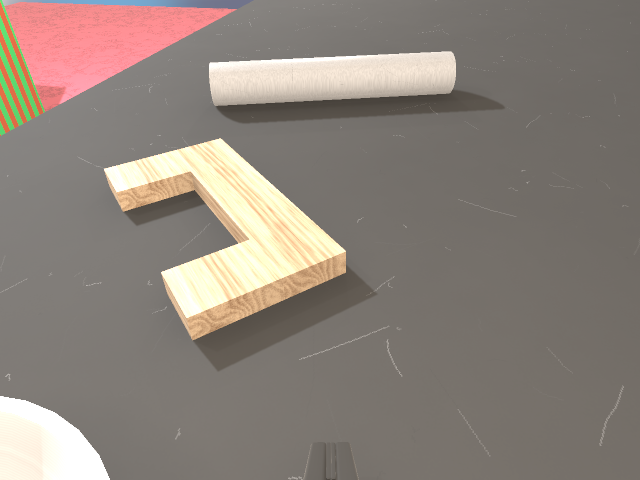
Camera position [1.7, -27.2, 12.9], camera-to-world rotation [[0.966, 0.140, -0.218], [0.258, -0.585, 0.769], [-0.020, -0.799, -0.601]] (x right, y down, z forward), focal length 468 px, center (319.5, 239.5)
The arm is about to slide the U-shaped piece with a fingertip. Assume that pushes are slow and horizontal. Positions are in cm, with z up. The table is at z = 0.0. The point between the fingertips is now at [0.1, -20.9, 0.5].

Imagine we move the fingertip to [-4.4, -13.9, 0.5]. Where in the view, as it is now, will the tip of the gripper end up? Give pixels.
[265, 269]

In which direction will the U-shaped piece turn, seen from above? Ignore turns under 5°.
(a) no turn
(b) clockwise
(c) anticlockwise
a

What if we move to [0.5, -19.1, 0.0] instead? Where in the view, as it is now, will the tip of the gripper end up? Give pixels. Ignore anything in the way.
[356, 415]

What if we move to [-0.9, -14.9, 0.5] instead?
[343, 301]

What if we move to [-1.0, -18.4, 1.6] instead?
[313, 354]
